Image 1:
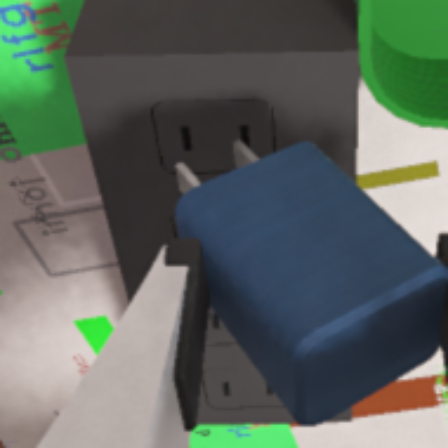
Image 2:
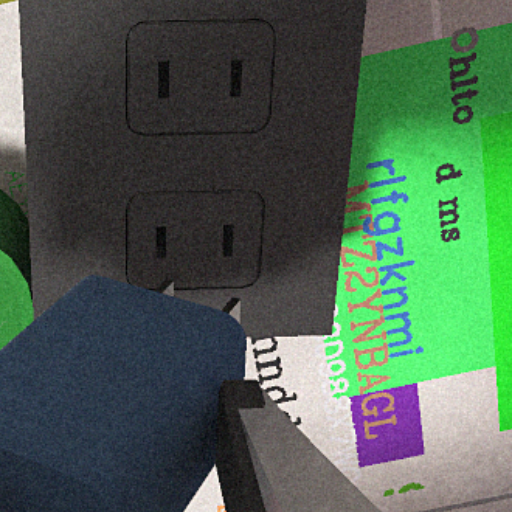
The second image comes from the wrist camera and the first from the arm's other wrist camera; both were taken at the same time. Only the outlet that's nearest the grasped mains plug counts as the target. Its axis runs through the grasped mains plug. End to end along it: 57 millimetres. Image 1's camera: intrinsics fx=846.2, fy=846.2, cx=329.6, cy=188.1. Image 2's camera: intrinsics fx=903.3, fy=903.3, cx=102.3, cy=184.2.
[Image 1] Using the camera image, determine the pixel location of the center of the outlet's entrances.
[215, 137]
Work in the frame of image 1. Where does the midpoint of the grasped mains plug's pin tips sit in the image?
[208, 163]
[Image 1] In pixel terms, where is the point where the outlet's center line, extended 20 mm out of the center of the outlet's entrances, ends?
[208, 201]
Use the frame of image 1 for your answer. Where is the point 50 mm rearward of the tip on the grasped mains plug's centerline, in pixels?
[351, 323]
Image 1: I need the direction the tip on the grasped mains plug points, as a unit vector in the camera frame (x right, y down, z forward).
[-0.56, -0.54, 0.63]
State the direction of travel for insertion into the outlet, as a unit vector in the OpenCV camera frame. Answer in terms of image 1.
[-0.02, -0.68, 0.73]
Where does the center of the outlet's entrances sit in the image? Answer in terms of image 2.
[194, 241]
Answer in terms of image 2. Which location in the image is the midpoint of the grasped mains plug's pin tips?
[203, 302]
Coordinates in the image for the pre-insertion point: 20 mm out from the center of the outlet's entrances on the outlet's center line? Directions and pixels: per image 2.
[210, 295]
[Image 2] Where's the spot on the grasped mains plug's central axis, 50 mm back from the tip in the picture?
[46, 480]
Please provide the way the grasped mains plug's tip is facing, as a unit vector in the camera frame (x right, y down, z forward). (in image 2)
[0.50, -0.37, 0.78]
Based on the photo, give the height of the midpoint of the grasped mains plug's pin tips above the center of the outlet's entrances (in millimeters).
14 mm
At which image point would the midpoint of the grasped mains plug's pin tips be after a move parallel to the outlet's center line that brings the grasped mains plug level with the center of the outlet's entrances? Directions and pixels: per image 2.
[192, 265]
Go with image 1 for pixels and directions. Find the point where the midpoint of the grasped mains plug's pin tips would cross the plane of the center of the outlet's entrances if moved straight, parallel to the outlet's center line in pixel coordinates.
[214, 119]
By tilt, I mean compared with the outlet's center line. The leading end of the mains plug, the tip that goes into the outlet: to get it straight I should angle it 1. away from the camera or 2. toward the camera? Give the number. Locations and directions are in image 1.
2
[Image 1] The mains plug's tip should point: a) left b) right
b
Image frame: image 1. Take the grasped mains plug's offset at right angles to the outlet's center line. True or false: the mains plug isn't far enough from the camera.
True
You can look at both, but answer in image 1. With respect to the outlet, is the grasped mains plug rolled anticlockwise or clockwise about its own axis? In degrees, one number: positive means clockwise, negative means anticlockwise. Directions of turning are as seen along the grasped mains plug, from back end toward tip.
0
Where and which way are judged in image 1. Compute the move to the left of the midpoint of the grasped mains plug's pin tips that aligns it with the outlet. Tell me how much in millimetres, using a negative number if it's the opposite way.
-1
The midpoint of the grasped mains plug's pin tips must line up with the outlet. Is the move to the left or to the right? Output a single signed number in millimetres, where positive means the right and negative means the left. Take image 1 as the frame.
1
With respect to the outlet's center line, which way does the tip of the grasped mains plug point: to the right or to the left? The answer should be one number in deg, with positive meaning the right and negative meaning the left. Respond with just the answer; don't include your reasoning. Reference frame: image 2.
32
